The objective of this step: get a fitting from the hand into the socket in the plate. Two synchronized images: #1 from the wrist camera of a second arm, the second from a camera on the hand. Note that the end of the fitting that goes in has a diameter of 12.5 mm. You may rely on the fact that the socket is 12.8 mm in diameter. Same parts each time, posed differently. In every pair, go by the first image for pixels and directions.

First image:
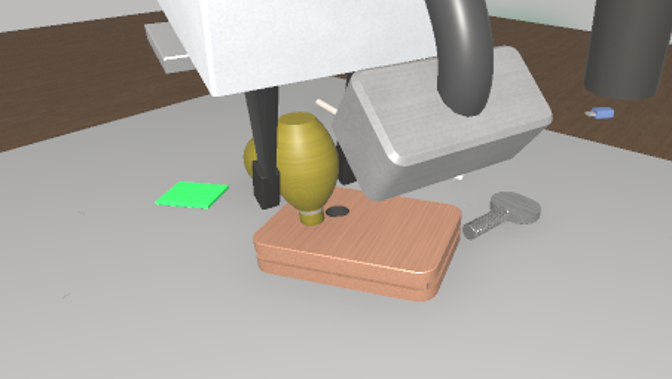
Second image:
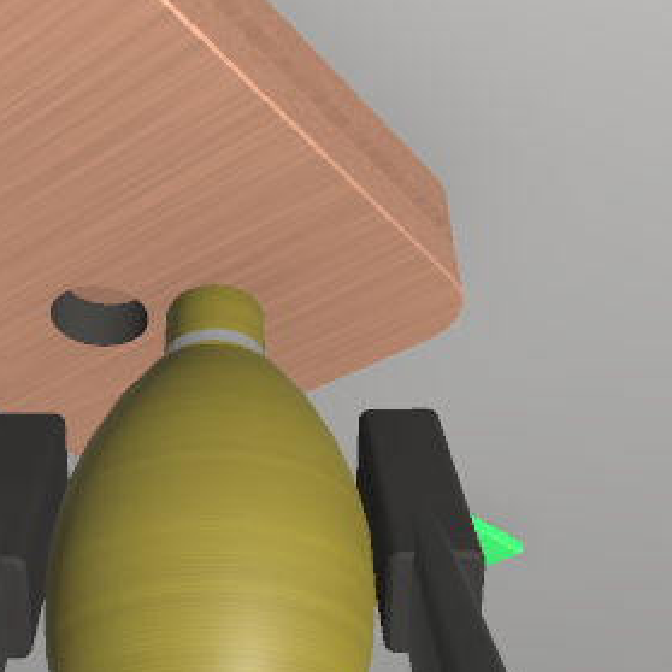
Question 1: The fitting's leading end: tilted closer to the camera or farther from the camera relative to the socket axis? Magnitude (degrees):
farther, 1°
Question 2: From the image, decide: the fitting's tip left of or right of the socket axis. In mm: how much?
left, 13.3 mm
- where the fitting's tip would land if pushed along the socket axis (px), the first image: (312, 220)
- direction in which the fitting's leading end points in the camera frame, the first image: [-0.01, 0.83, 0.56]
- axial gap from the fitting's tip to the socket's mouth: 0.3 mm

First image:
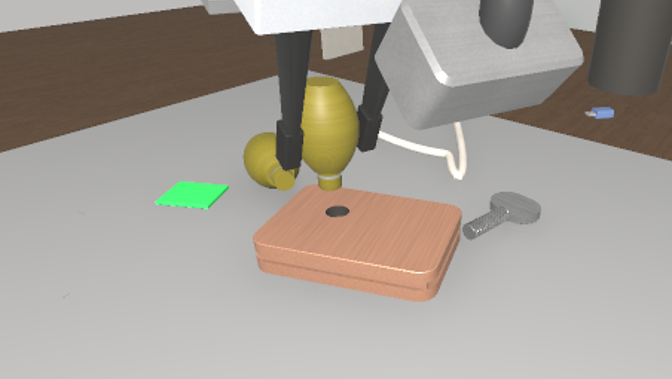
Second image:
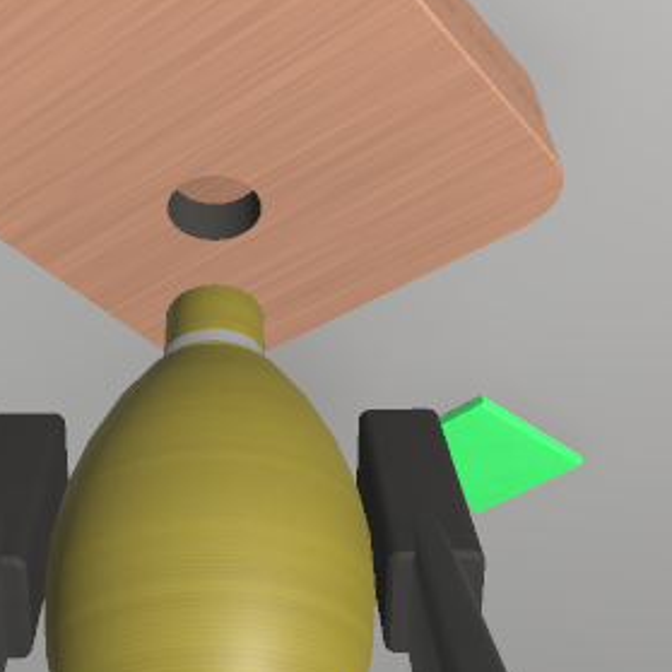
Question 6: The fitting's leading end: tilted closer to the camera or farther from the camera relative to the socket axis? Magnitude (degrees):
0°
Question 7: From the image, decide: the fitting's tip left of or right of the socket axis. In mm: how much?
left, 2.3 mm
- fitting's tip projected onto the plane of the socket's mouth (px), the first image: (332, 207)
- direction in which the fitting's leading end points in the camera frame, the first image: [-0.04, 0.84, 0.55]
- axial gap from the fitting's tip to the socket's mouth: 13.3 mm

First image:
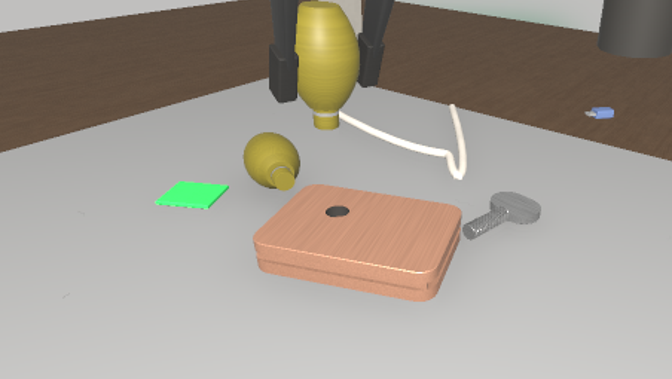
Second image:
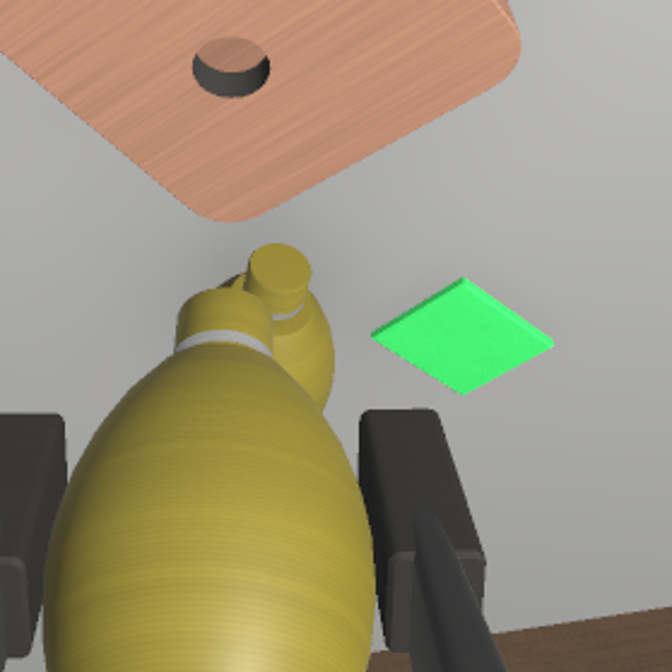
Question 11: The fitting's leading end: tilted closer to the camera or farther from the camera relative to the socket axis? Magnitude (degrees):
farther, 1°
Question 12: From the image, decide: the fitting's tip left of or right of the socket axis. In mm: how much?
left, 1.4 mm
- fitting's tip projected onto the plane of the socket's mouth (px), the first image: (334, 208)
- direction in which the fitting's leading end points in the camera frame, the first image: [-0.08, 0.83, 0.55]
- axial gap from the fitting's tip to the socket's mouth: 47.8 mm

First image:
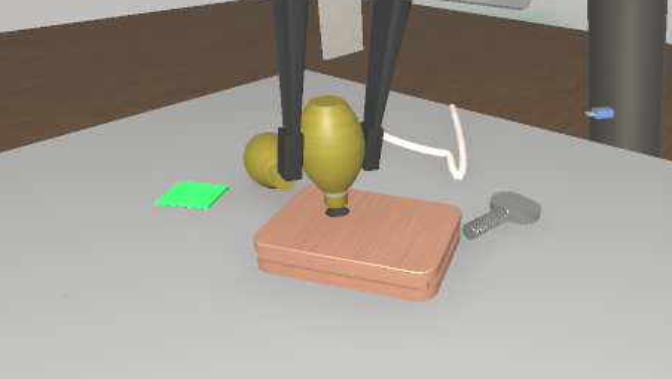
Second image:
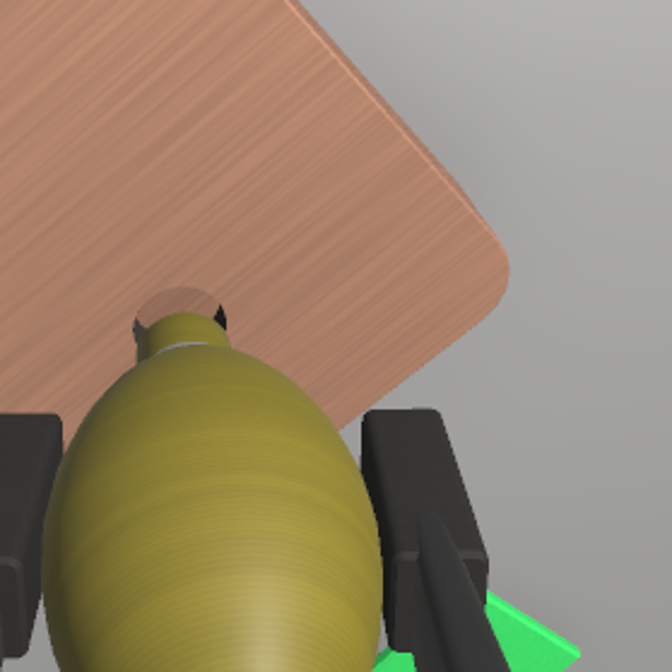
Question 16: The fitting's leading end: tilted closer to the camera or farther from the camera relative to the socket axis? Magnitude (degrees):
0°
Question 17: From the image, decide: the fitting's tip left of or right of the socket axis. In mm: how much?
0.0 mm
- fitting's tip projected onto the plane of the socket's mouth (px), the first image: (337, 211)
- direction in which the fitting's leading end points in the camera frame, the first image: [-0.03, 0.84, 0.55]
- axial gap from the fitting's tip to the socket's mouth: 5.4 mm
